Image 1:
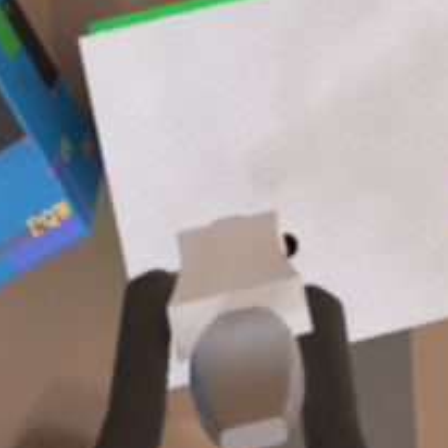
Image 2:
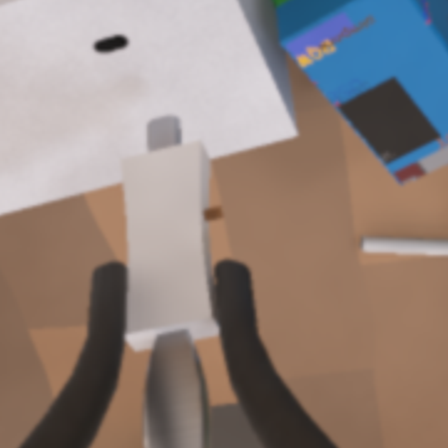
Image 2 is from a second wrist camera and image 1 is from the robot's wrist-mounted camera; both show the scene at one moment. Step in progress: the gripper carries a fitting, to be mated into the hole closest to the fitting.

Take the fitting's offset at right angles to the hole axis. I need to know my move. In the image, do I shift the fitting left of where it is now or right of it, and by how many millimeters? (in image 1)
Right of it, 7.4 mm
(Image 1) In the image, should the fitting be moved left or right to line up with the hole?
Right
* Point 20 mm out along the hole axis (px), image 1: [286, 284]
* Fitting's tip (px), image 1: [228, 228]
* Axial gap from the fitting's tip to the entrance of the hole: 13.4 mm
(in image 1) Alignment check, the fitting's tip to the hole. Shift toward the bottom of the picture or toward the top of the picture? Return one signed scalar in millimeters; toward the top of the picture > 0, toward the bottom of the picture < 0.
-5.6
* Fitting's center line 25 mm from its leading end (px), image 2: [169, 249]
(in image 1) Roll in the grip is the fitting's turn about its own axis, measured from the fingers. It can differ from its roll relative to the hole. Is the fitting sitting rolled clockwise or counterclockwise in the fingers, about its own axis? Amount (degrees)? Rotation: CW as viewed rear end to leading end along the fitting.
18° counterclockwise
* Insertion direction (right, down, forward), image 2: [-0.05, -0.83, 0.55]
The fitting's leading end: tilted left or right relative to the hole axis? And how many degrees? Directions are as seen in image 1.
1° left
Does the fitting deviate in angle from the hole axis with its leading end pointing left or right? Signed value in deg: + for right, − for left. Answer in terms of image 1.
-1
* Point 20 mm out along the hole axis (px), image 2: [114, 138]
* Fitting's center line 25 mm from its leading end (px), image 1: [234, 278]
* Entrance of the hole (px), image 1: [278, 247]
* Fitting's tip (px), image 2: [163, 122]
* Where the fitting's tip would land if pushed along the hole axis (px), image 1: [228, 208]
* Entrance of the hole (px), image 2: [111, 44]
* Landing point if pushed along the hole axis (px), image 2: [159, 61]
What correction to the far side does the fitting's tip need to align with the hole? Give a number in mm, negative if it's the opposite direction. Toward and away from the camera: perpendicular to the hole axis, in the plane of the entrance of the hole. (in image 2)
-4.8
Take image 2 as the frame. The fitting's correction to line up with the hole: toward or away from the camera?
Toward
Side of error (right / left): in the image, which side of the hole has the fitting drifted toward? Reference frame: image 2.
Right
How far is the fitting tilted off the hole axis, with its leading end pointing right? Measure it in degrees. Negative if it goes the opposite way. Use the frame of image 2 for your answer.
1
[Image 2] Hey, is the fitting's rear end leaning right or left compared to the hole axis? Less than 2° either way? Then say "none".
none
